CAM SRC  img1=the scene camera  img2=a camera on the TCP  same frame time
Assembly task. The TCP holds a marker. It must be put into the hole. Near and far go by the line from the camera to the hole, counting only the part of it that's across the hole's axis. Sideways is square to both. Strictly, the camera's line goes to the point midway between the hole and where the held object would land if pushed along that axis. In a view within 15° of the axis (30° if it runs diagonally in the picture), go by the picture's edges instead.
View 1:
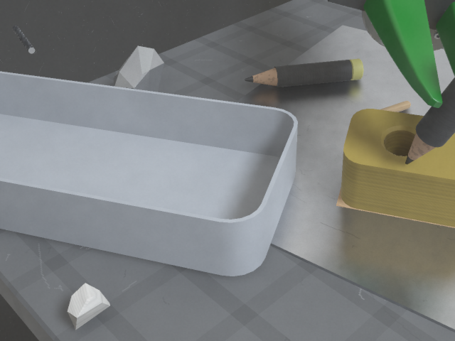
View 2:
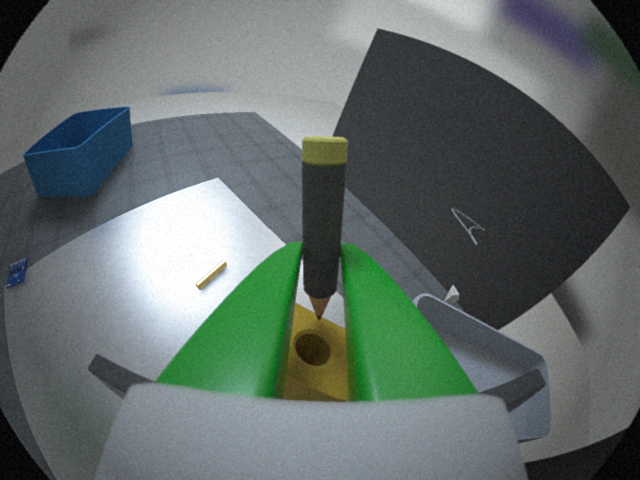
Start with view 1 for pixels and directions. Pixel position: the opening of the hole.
(402, 140)

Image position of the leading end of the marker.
(406, 163)

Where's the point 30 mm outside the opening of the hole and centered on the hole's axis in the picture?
(408, 102)

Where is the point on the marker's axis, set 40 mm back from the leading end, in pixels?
(446, 116)

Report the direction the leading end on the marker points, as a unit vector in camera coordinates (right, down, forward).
[-0.27, 0.58, 0.77]

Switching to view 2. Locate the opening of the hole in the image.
(314, 347)

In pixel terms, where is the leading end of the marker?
(319, 319)

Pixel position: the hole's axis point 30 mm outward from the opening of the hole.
(340, 316)

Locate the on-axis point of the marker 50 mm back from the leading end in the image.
(321, 246)

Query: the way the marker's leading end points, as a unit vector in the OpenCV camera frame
[-0.02, 0.87, 0.49]

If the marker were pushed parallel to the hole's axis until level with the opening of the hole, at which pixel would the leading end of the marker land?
(317, 320)

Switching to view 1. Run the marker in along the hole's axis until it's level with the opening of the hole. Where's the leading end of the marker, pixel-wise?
(406, 165)

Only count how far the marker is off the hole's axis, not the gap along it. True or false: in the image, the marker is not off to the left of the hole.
True

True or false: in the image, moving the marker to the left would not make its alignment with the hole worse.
True

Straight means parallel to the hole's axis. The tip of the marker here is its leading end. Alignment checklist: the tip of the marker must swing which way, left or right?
right

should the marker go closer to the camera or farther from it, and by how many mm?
farther from the camera, 19 mm

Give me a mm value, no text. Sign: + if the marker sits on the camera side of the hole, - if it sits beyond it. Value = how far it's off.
19
